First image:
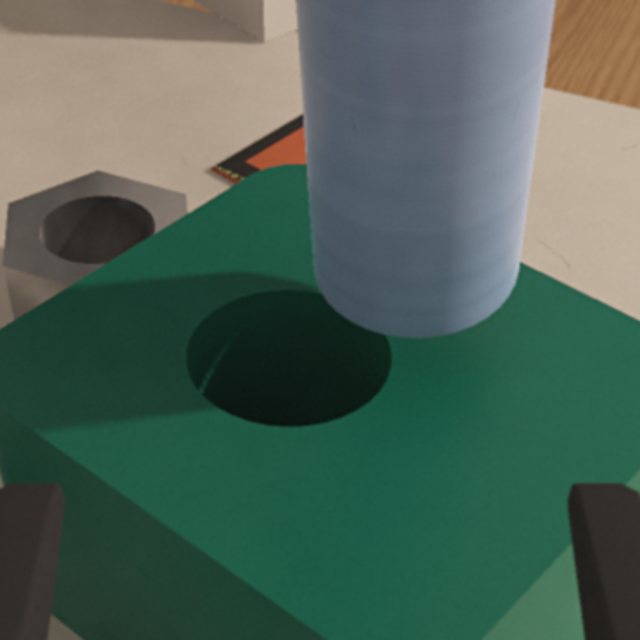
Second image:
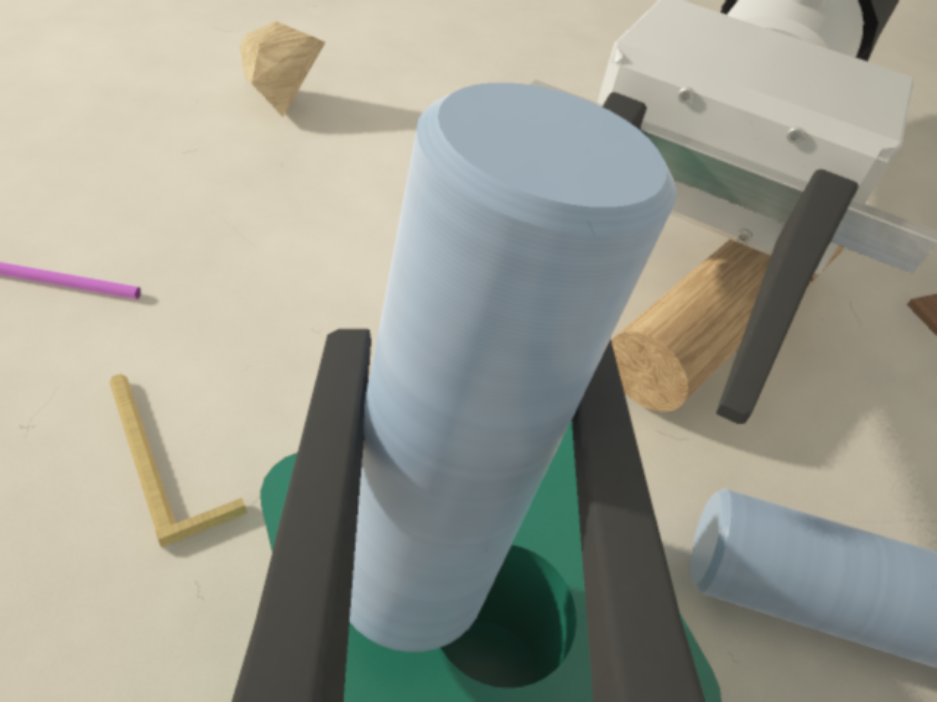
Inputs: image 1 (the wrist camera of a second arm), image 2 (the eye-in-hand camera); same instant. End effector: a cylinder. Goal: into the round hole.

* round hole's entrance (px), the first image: (289, 354)
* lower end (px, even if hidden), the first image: (415, 270)
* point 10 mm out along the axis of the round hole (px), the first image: (289, 302)
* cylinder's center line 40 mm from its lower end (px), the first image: (423, 32)
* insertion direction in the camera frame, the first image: [-0.02, 0.65, 0.76]
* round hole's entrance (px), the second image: (503, 611)
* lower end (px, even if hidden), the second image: (408, 581)
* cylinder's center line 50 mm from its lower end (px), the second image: (460, 422)
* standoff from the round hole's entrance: 9.6 mm
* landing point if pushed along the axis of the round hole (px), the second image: (407, 601)
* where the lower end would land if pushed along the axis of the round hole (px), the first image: (410, 320)

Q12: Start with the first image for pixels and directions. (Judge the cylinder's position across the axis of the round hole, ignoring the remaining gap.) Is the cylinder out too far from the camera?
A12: Yes

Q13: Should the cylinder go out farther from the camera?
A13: No

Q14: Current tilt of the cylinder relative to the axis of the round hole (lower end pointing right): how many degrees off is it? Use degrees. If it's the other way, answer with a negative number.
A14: 3

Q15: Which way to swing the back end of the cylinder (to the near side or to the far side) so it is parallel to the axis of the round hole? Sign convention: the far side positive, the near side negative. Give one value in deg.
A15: 8

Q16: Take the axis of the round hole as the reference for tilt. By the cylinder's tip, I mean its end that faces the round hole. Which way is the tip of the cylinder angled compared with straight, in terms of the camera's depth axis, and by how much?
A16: Away from the camera, 8°

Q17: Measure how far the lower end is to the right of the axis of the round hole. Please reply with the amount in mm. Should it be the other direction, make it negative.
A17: 18.3
